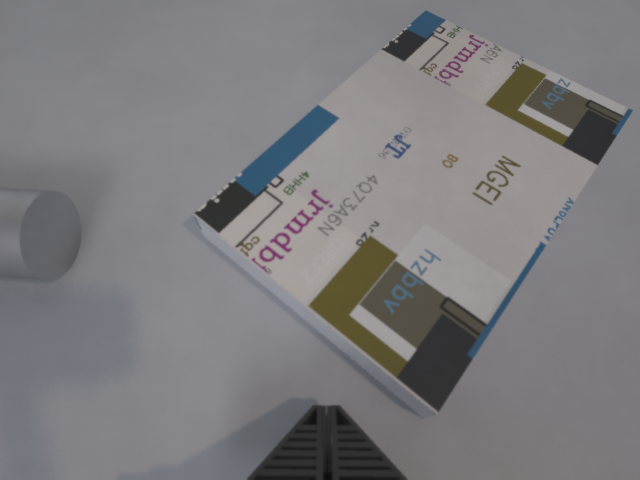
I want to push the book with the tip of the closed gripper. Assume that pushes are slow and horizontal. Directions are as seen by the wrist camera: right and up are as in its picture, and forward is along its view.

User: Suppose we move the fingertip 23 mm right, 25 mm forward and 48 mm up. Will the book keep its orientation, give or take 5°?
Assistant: Yes.

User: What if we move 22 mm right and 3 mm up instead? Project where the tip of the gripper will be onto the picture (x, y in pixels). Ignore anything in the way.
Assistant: [385, 408]
